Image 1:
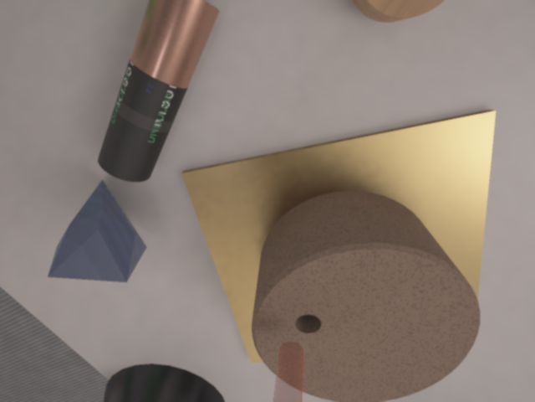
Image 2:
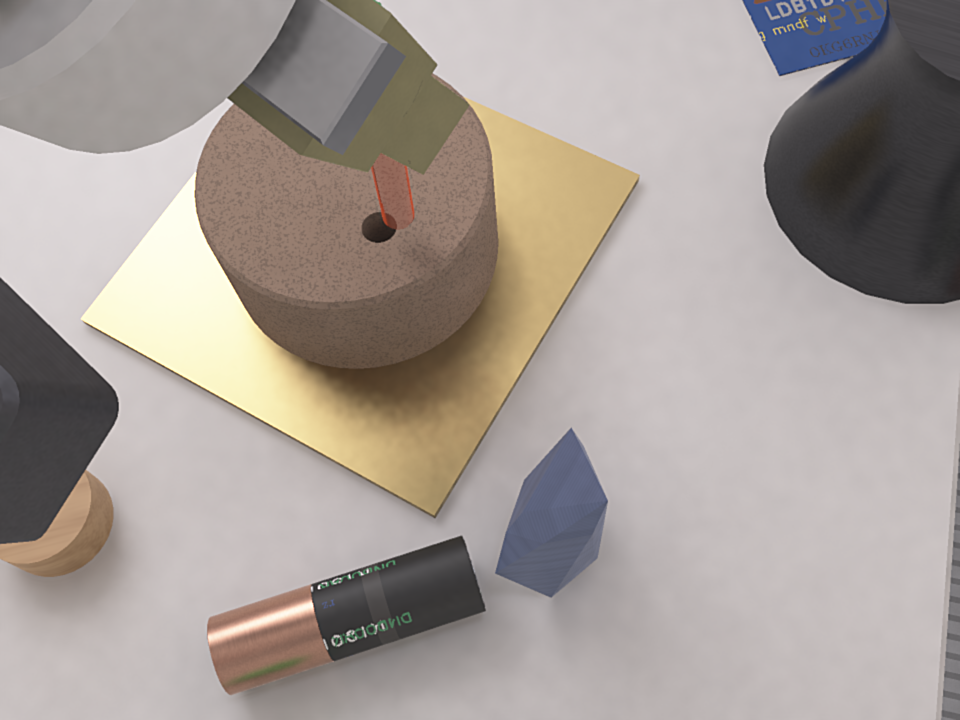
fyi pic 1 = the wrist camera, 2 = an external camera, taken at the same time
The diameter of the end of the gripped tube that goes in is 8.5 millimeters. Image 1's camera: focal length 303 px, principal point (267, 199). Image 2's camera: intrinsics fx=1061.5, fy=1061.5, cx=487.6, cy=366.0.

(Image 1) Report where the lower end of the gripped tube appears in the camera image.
(291, 349)

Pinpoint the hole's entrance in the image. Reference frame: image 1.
(308, 324)

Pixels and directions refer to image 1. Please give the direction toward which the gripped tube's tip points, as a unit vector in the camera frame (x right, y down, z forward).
[0.14, -0.41, 0.90]

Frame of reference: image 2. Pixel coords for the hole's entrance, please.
(379, 227)

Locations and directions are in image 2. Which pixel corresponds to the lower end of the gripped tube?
(398, 216)

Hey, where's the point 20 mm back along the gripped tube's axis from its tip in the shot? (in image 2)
(391, 179)

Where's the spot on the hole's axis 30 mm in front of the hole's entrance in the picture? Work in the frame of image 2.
(361, 164)

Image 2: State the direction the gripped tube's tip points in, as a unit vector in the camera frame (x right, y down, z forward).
[0.01, 0.32, 0.95]

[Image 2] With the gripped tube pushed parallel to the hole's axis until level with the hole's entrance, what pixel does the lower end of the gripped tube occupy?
(402, 232)

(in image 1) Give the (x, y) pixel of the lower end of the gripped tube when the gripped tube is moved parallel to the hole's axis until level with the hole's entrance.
(291, 329)

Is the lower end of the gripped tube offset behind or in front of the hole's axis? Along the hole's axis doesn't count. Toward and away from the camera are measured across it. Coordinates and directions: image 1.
Behind

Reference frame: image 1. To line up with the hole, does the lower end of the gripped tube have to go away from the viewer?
No

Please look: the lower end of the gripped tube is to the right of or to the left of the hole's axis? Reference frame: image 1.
Left

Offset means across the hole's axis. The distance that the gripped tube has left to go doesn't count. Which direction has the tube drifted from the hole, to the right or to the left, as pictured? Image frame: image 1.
It has drifted to the left.

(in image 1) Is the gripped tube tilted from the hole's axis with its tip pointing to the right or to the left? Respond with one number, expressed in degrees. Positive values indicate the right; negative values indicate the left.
4

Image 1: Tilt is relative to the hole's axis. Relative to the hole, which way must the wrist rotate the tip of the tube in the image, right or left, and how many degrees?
Left, 4 degrees

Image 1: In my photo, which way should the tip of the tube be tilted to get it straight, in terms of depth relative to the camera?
Toward the camera
